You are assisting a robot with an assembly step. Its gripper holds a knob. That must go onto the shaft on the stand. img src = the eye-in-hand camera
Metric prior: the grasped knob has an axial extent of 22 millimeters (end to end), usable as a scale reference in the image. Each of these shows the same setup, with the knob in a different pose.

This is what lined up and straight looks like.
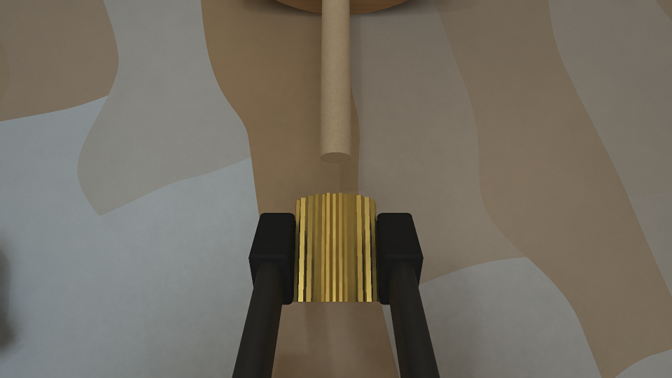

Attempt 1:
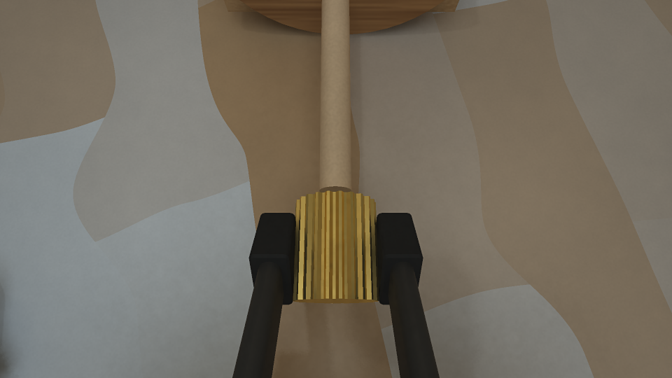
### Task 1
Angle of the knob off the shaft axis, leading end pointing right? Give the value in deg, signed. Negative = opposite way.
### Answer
+0.1

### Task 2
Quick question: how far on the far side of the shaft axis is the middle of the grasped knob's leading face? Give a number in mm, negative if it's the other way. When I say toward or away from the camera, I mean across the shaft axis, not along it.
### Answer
0.0

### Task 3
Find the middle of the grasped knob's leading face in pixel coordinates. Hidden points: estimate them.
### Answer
(335,203)

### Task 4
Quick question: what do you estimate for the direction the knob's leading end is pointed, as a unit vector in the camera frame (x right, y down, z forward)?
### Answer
[0.00, -0.94, 0.33]

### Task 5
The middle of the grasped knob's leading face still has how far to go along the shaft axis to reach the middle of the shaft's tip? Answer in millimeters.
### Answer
3.1 mm

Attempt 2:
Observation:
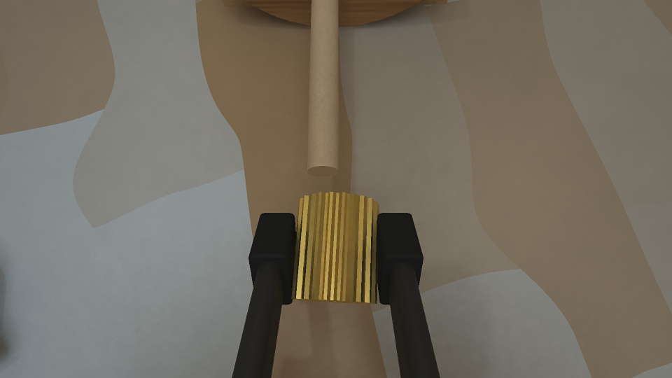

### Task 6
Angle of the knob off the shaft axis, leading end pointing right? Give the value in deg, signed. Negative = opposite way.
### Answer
+3.1

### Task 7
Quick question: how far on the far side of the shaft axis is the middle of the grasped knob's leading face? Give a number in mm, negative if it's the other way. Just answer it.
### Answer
-0.8

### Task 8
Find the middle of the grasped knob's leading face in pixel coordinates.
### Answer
(338,203)

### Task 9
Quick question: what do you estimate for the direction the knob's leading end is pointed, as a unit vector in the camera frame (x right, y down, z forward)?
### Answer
[0.05, -0.95, 0.31]

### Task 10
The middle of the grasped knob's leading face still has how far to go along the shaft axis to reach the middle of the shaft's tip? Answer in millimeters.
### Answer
8.3 mm
